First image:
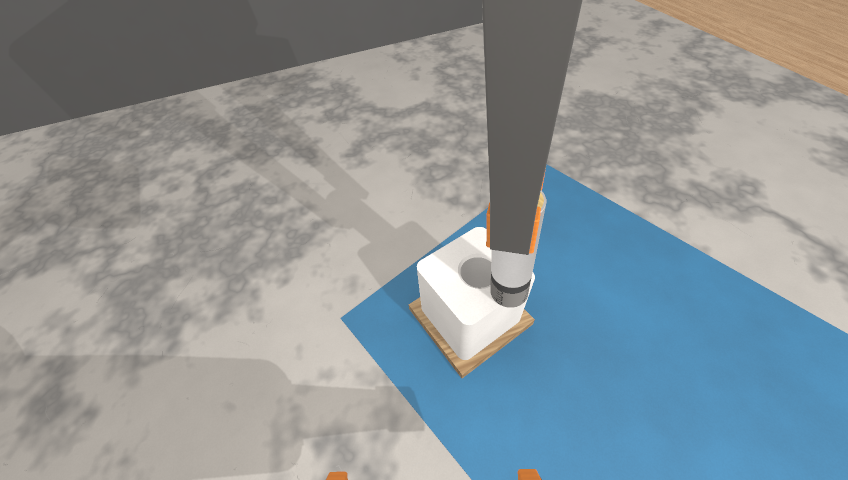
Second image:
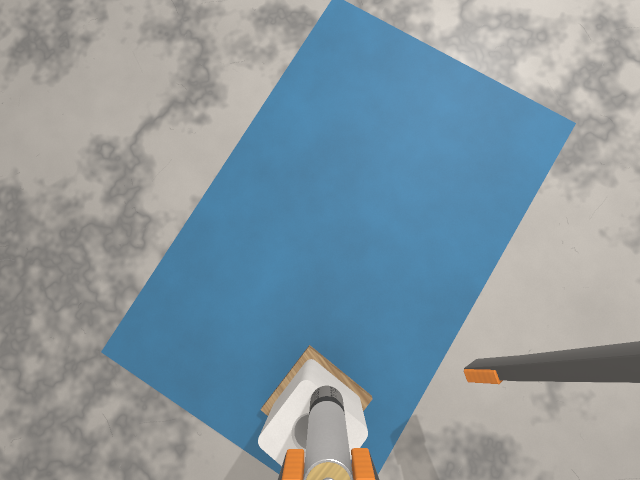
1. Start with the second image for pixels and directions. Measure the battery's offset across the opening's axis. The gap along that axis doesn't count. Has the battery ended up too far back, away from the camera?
No
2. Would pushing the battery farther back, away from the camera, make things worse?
No
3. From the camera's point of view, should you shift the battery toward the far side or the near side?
The far side
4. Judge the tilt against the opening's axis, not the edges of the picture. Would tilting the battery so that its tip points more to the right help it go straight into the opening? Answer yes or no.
yes
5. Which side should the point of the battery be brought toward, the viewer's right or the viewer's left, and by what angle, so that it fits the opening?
The viewer's right, 2°
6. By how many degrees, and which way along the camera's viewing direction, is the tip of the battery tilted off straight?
4° toward the camera
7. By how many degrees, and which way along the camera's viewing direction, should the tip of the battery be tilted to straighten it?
4° away from the camera
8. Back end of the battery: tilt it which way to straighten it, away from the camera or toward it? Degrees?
Toward the camera, 4°
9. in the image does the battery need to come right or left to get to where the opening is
left
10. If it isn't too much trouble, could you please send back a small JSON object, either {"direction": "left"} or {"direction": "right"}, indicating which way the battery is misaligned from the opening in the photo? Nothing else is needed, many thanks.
{"direction": "right"}
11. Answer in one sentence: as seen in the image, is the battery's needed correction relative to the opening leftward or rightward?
Its needed correction is leftward.
